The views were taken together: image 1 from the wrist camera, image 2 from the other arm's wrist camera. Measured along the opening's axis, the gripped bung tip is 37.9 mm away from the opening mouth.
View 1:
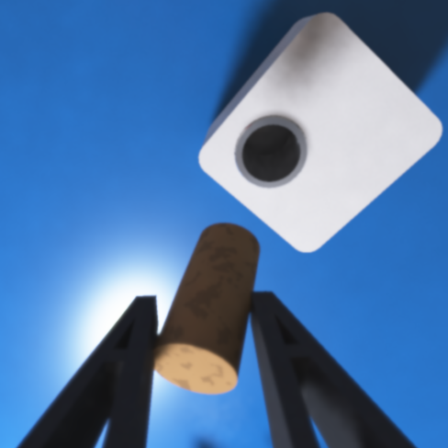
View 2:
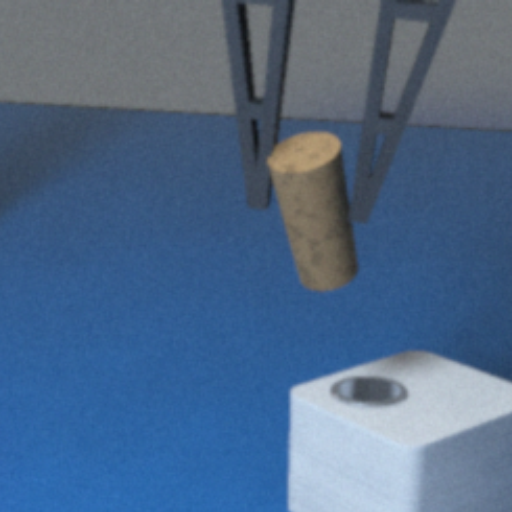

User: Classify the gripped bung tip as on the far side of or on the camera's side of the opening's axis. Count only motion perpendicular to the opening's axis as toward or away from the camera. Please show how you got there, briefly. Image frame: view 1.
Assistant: View 1: tip at [229, 246], opening at [270, 154]
View 2: tip at [329, 272], opening at [369, 389]
Let g be the gap along the axis, d the offset away from view 1's camera, and s the offset to the right in view 1
s ≈ -12.6 mm
In view 1 it looks 19.1 mm out along the axis: 0.24 g + 0.95 d + 0.18 s = 19.1
In view 2 it looks 30.1 mm out along the axis: 0.93 g - 0.38 d + 0.01 s = 30.1
Solving: g = 37.8 mm, d = 12.9 mm
So: Far side
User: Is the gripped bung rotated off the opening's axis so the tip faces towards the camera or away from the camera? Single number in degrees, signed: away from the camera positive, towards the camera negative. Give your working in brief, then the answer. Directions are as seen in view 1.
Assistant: Tip at [229, 246]
30 mm back along its center line: [199, 346]
If it were straight, that would be at [224, 312]
The difference has a component of 40.1 px away from the camera
At about 4.19 px/mm, that's 40.1 / 4.19 = 9.6 mm
Its rear end leans asin(9.6 / 30) = 19° that way, so its tip points towards the camera
So: -19
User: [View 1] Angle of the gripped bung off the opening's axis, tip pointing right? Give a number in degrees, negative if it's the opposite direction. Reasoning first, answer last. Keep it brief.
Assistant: Tip at [229, 246]
30 mm back along its center line: [199, 346]
If it were straight, that would be at [224, 312]
The difference has a component of 29.7 px left
At about 5.02 px/mm, that's 29.7 / 5.02 = 5.9 mm
Its rear end leans asin(5.9 / 30) = 11° that way, so its tip points right
So: 11
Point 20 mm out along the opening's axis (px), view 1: [274, 171]
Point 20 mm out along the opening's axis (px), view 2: [373, 323]
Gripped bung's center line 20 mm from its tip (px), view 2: [315, 207]
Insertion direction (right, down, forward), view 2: [0.02, 0.88, 0.47]
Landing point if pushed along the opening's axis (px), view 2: [323, 405]
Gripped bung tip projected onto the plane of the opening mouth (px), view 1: [232, 197]
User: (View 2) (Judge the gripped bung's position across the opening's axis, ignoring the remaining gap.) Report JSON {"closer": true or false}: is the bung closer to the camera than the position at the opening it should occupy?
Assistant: {"closer": true}
